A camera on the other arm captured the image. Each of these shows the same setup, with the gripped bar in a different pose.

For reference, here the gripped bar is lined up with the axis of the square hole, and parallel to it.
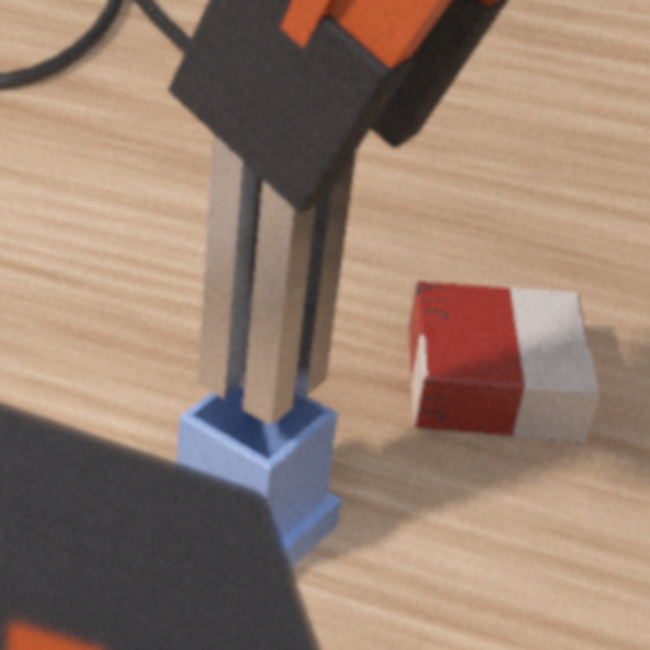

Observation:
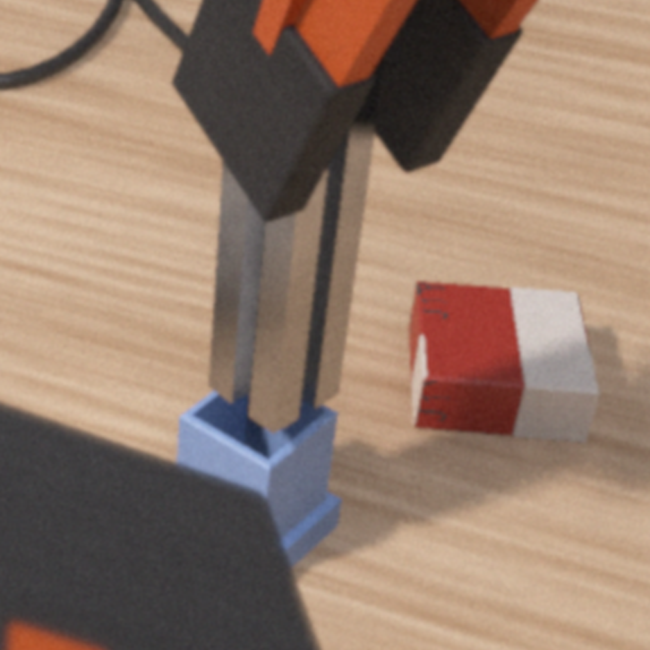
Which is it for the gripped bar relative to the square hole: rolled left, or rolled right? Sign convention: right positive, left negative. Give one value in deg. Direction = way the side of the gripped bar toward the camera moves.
-8

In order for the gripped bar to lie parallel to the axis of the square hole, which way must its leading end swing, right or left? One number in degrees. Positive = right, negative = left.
0

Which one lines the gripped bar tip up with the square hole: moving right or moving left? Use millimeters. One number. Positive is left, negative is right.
+1.9

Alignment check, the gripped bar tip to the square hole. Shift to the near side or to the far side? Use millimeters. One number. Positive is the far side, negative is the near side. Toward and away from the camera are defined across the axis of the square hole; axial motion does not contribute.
+1.3

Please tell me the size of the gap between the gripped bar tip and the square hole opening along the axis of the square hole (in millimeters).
6.4 mm

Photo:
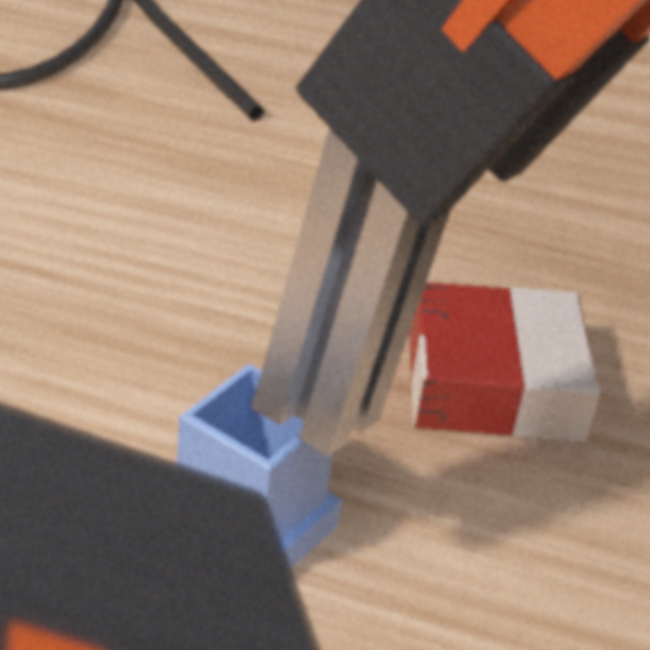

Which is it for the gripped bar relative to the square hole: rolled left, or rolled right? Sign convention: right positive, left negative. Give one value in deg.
+1

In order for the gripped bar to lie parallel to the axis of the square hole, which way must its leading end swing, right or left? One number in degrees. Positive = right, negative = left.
+8

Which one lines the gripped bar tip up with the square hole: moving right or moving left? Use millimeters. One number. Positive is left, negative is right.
+9.1

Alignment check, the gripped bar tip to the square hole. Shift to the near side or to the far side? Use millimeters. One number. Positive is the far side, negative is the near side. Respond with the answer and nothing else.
+6.5

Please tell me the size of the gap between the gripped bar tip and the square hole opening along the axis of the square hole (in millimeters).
6.9 mm

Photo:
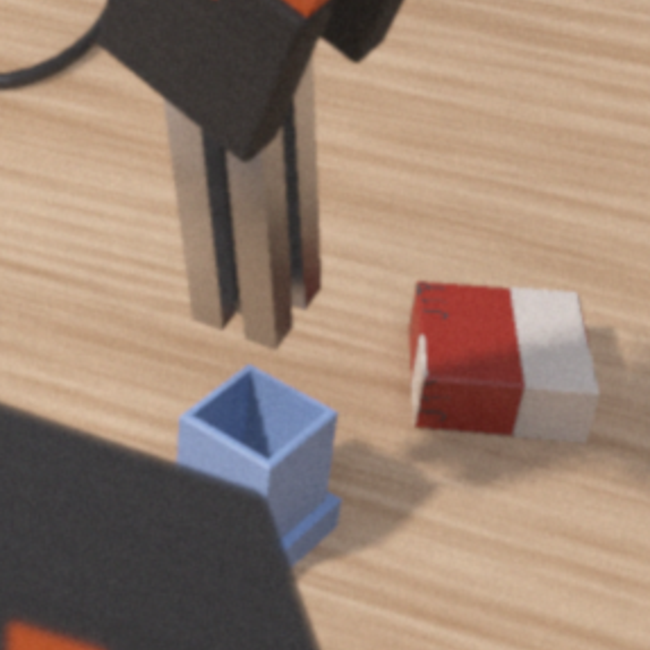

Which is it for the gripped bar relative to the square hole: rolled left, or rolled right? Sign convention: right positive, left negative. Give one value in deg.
+8

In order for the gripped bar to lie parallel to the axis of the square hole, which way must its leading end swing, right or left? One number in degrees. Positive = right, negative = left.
-7

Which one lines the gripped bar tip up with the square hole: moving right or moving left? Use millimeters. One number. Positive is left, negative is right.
-1.9

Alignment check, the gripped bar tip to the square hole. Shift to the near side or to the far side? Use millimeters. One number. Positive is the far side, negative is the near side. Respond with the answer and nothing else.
-1.5

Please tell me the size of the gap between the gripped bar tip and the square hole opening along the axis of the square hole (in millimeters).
21.6 mm

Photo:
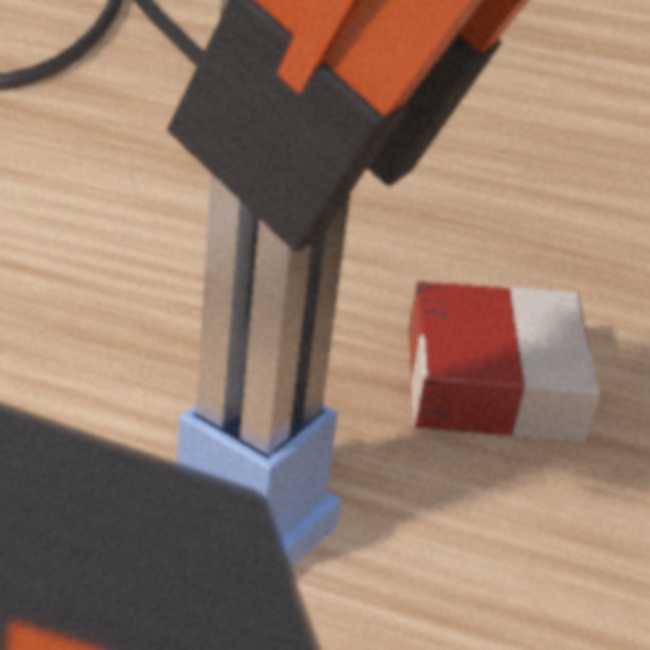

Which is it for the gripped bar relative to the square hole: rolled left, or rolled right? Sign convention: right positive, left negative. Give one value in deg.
0

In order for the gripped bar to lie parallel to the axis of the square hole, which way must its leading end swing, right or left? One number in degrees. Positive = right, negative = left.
0

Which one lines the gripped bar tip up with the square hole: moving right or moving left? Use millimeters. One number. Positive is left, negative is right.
0.0

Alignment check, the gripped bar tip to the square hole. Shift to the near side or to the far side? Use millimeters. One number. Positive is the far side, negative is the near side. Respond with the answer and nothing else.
-0.1

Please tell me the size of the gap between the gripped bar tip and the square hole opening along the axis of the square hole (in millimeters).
0.5 mm

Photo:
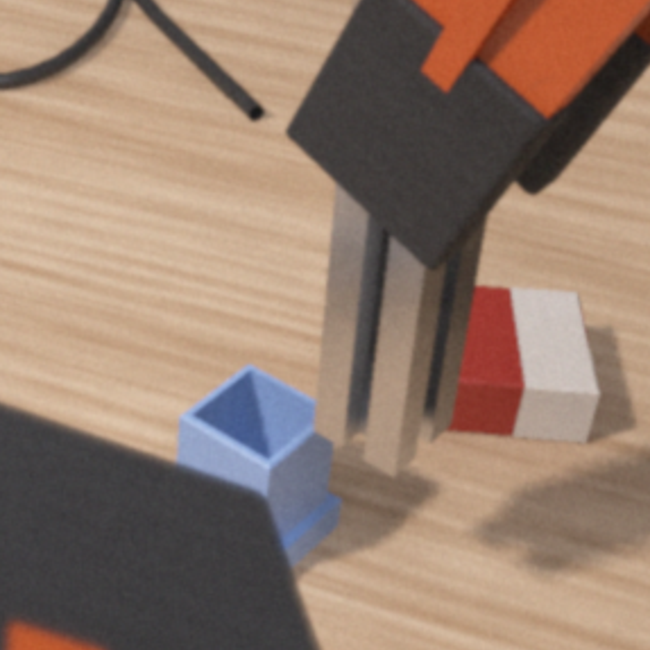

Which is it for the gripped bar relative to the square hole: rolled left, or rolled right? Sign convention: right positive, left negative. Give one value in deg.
-1

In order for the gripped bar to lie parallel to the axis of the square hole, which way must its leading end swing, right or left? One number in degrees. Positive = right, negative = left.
-2

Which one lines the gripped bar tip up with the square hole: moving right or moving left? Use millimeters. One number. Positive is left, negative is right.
+19.6

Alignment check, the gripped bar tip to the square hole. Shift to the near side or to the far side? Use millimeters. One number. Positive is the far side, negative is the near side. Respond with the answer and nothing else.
+11.3

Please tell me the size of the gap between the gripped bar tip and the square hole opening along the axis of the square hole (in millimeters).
10.4 mm

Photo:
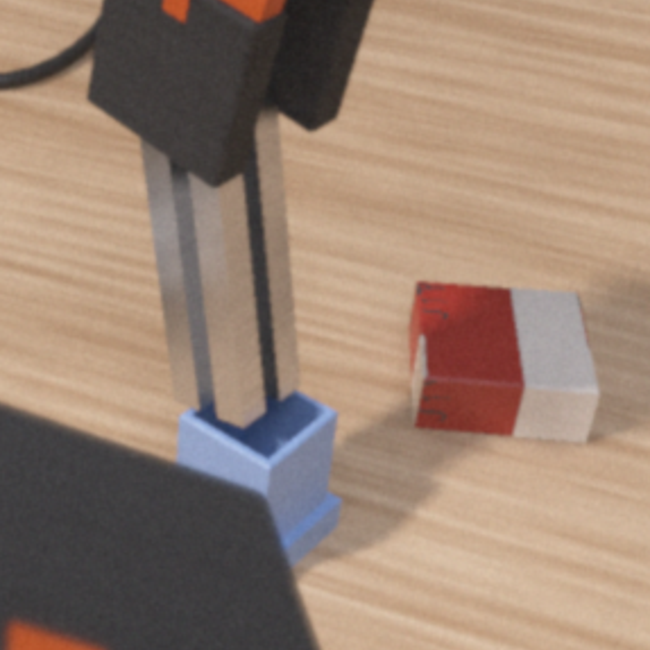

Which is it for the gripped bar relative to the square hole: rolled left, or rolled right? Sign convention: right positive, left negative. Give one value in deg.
-1

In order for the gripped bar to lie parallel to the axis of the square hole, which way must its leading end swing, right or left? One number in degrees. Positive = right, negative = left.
-9

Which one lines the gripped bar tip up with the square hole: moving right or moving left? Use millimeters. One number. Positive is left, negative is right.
-3.9

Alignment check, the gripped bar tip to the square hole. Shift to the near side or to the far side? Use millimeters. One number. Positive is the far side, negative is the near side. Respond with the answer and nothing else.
-2.2

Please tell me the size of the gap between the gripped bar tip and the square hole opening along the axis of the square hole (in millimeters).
1.9 mm

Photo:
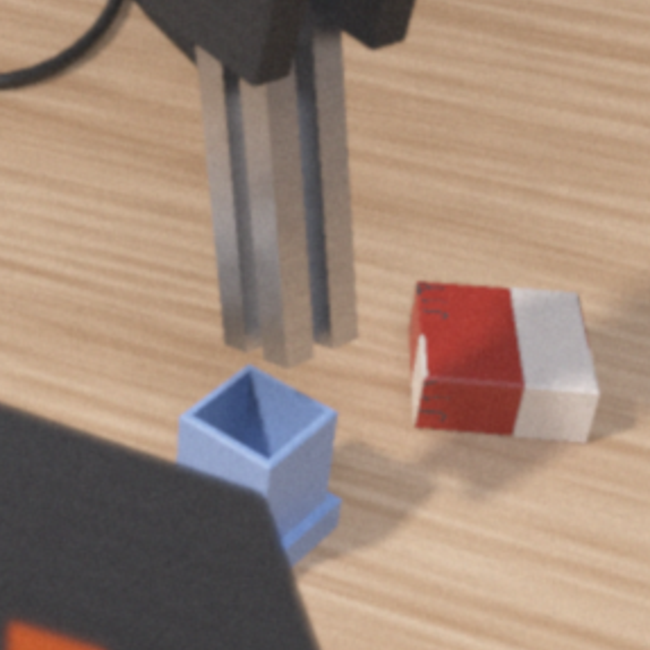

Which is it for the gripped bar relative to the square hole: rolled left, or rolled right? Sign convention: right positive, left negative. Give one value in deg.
-11

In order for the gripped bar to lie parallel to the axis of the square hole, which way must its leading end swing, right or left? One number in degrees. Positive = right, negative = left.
-10

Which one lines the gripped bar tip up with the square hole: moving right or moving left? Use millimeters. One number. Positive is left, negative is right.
+3.9

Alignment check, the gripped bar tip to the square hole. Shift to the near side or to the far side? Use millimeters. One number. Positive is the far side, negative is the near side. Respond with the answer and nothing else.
+1.1

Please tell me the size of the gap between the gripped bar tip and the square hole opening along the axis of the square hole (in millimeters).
16.7 mm
